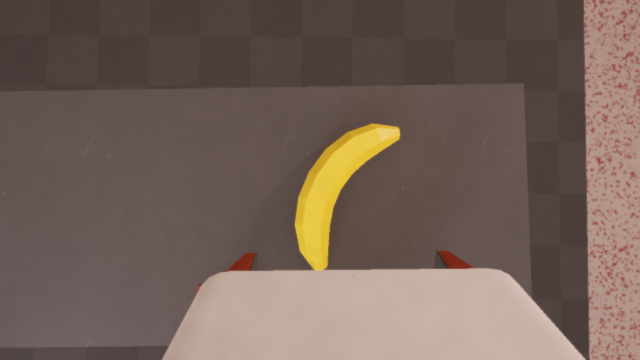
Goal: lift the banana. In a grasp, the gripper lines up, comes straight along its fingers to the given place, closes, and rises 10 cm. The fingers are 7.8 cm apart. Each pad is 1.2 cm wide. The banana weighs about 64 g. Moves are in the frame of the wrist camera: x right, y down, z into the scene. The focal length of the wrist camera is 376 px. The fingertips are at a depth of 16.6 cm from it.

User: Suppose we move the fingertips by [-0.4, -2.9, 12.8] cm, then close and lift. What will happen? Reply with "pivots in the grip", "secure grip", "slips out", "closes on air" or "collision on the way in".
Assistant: closes on air

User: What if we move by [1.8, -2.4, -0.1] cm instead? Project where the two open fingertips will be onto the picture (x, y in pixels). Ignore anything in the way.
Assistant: [297, 209] and [475, 207]

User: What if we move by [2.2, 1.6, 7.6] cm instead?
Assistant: [310, 262] and [431, 261]

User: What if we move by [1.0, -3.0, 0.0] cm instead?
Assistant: [280, 196] and [457, 194]
